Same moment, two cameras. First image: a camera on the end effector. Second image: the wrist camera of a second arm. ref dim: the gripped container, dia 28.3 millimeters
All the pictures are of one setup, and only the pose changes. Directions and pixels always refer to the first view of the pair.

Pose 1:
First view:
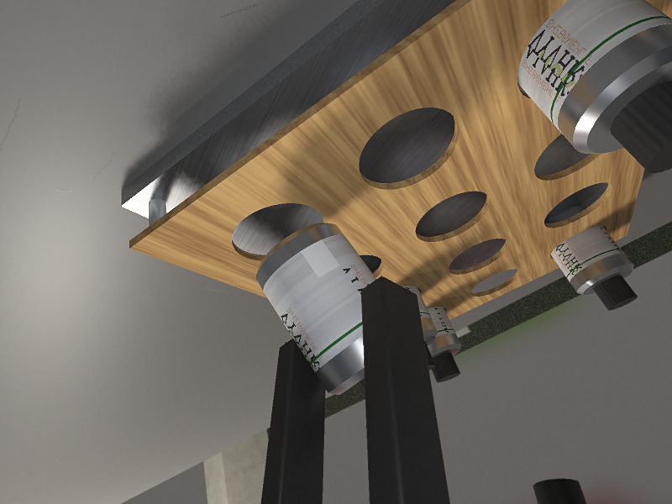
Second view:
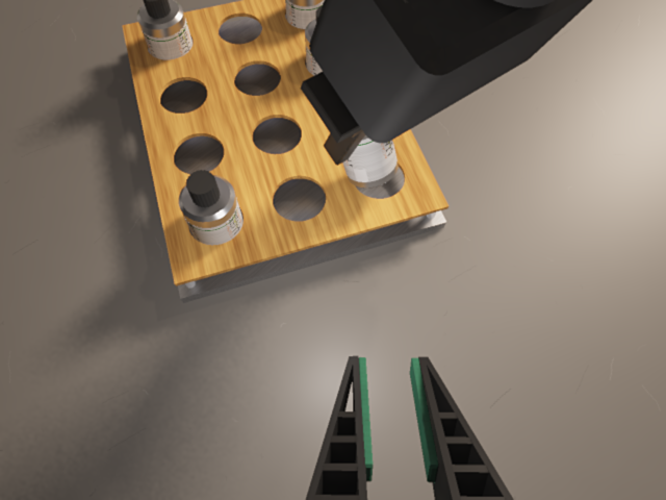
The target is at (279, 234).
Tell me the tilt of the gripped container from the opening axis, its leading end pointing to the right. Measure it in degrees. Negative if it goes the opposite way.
-18
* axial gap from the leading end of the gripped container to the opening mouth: 10.3 mm

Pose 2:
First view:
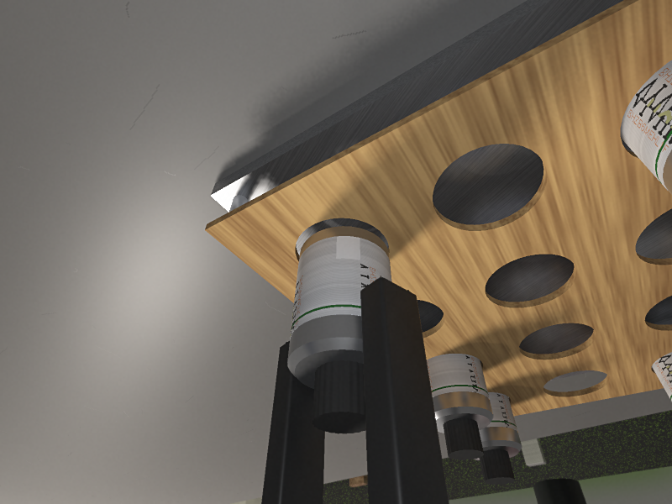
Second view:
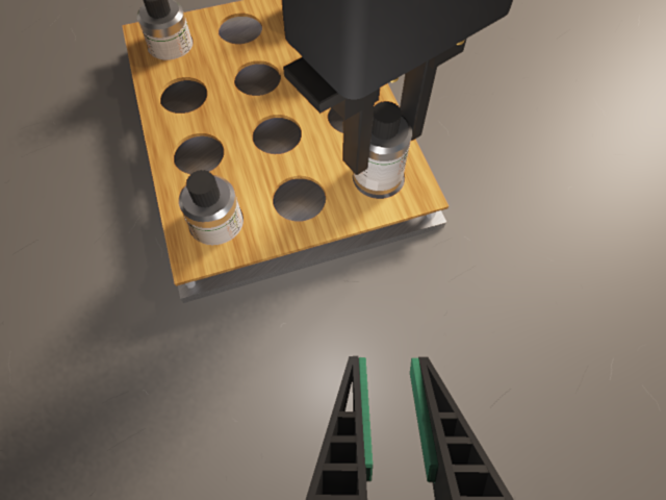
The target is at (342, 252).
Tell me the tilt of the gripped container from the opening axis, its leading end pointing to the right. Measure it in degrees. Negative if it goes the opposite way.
0
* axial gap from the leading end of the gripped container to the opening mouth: 0.2 mm

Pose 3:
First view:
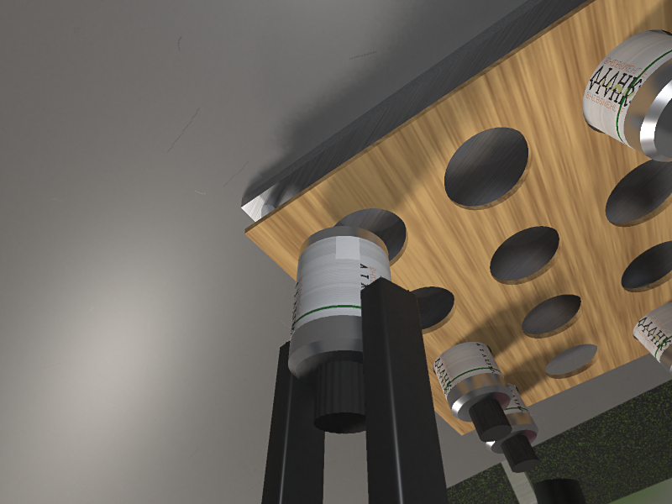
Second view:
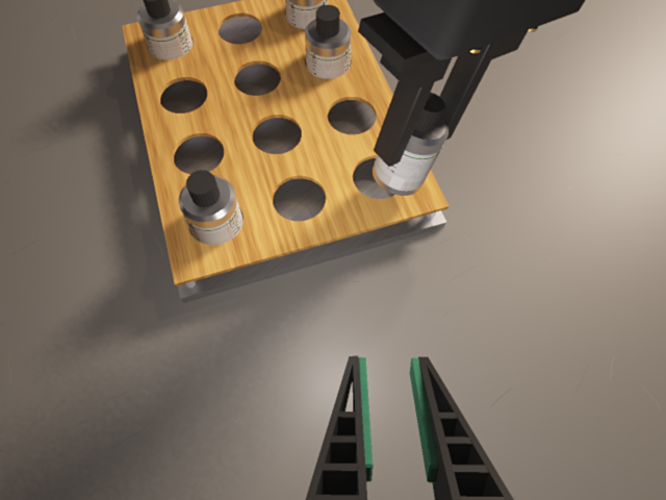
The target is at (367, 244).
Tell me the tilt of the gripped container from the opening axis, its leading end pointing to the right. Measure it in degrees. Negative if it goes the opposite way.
11
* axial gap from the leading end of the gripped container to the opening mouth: 12.1 mm

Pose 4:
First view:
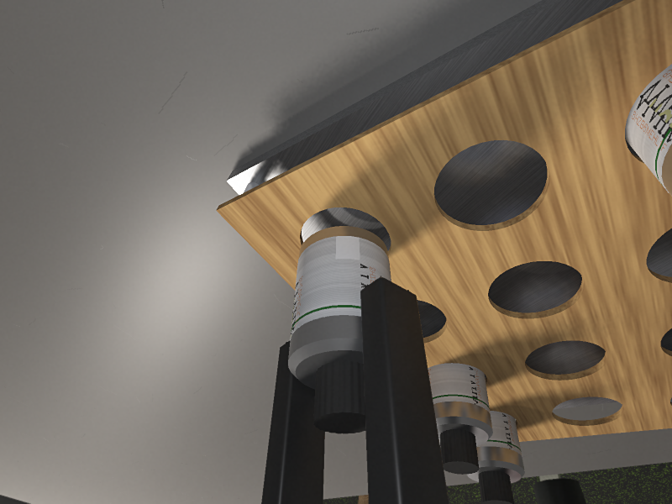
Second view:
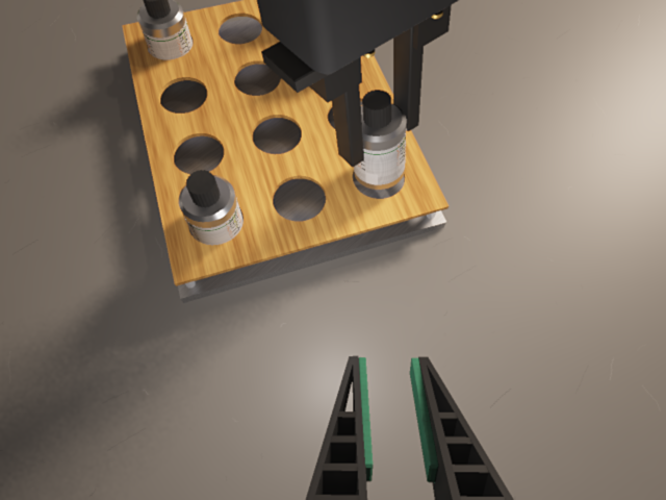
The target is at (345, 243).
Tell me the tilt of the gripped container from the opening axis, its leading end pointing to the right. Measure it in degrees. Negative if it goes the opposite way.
-7
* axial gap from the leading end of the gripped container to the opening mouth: 4.4 mm

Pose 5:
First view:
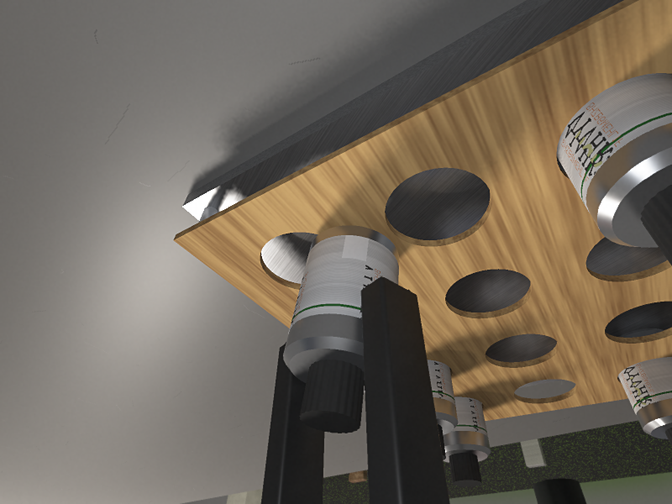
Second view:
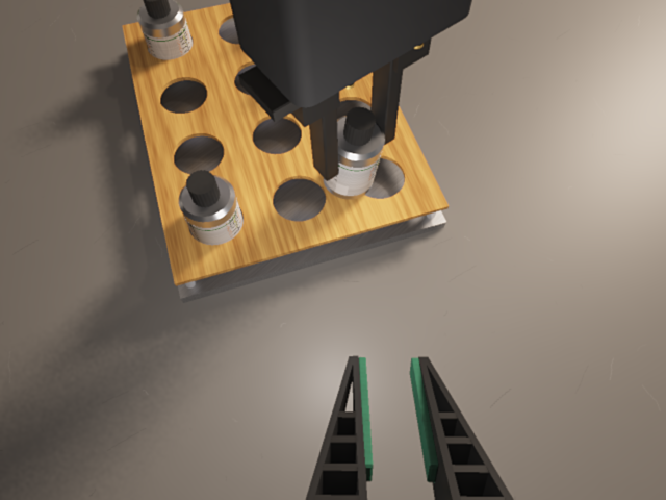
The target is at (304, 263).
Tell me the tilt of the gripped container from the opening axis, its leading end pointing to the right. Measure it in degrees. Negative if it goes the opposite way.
5
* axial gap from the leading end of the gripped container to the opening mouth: 1.3 mm
